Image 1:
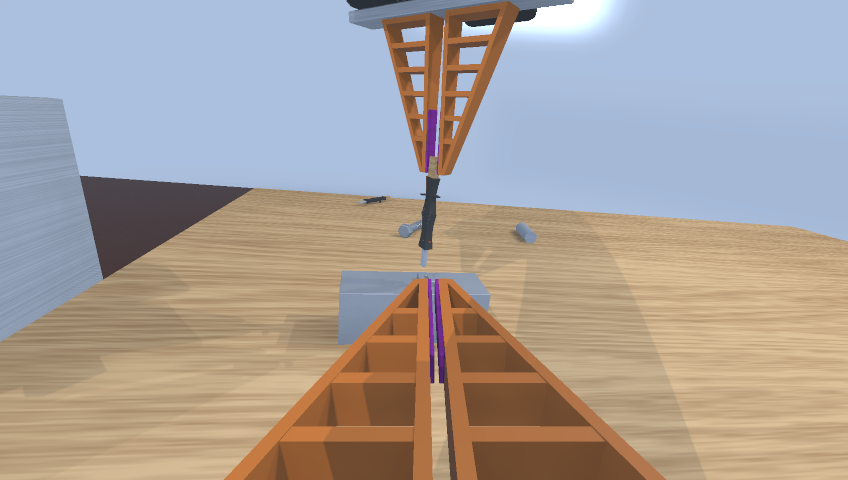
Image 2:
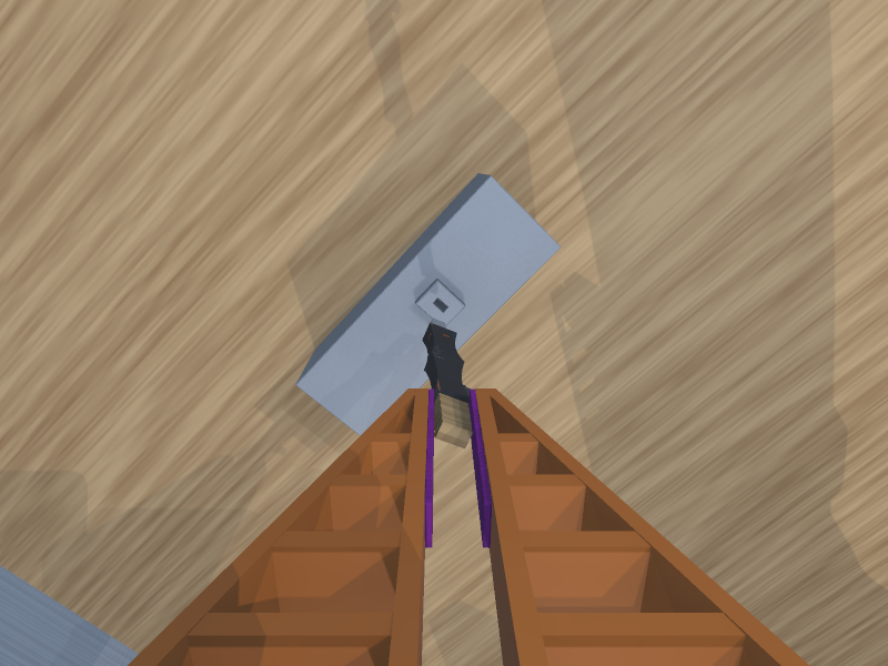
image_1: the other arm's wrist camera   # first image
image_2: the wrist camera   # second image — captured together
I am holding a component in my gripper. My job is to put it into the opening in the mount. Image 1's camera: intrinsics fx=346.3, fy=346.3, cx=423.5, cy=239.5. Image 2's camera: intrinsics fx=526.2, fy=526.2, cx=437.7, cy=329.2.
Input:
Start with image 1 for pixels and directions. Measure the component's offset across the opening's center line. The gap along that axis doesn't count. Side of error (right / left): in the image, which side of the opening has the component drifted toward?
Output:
Left

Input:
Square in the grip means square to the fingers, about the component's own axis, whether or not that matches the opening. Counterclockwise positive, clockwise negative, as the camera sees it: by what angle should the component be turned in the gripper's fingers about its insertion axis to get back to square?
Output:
23°

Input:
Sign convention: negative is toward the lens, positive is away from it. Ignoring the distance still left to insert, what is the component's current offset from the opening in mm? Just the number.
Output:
-2.1

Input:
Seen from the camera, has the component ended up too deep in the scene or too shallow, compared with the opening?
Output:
Too shallow

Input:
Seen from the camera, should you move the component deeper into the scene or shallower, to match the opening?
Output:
Deeper

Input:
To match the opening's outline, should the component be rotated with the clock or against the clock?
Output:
with

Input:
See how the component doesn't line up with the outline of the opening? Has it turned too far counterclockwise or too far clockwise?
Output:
counterclockwise

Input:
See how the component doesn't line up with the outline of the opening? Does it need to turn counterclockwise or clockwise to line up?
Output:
clockwise
